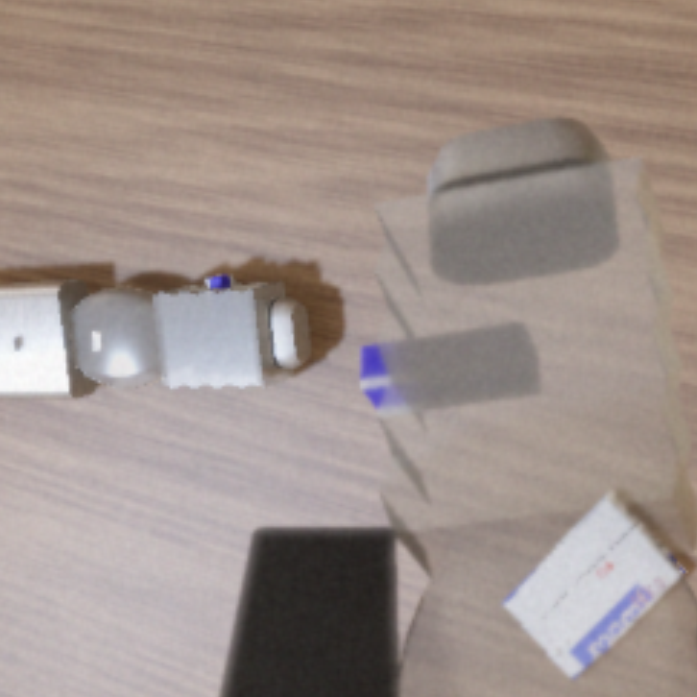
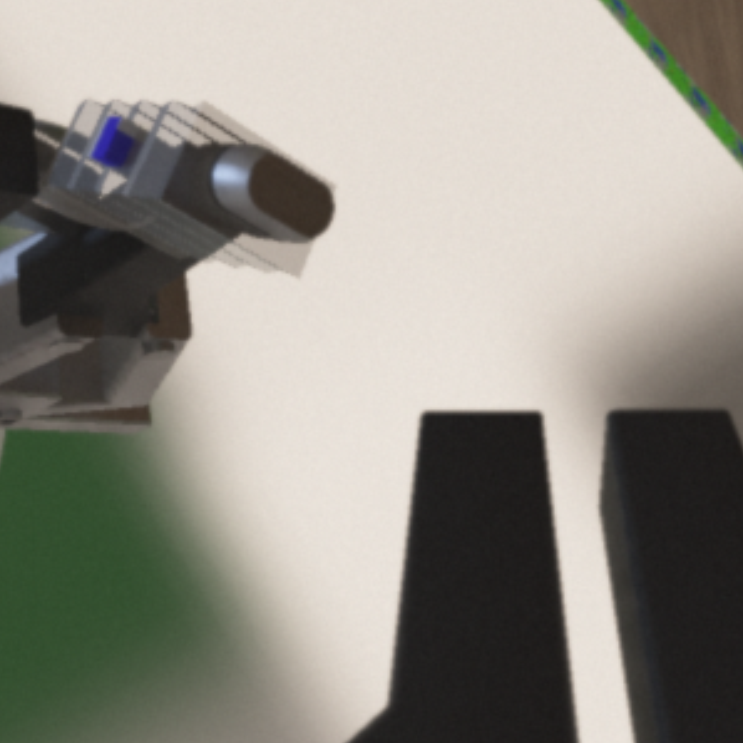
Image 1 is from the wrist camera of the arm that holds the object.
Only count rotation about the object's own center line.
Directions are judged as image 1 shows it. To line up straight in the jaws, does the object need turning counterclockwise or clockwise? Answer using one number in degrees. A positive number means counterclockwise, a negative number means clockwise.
-17

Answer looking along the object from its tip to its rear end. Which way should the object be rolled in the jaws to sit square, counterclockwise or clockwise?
Counterclockwise

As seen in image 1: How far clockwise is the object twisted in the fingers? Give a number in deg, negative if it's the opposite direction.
-17
